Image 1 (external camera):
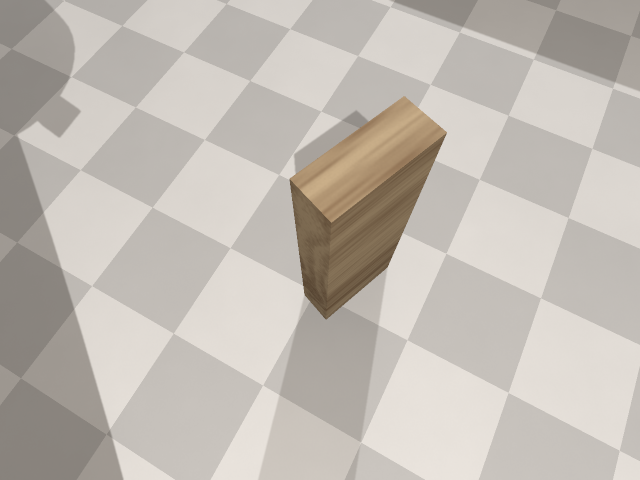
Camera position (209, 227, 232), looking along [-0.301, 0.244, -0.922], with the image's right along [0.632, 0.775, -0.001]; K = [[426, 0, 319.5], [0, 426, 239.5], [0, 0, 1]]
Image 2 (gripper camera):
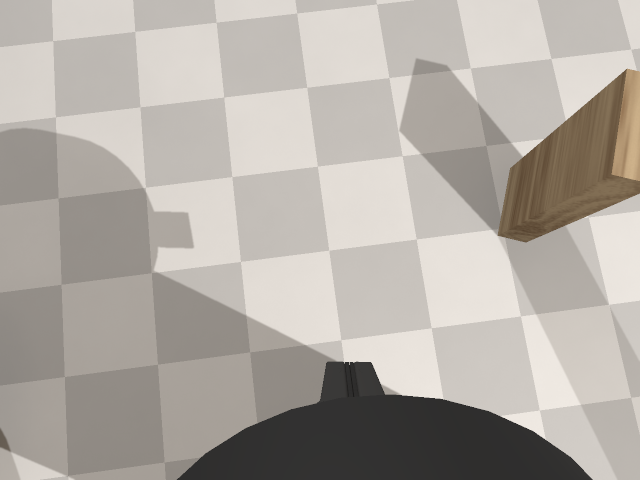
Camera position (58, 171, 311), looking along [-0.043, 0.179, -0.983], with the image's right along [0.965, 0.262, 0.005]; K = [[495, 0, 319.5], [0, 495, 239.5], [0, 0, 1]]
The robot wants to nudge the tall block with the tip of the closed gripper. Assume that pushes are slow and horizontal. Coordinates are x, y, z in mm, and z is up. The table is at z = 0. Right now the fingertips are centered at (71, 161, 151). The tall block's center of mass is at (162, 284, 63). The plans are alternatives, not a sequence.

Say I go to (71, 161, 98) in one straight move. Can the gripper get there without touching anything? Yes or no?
Yes

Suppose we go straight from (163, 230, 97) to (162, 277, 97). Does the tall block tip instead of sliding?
Yes.
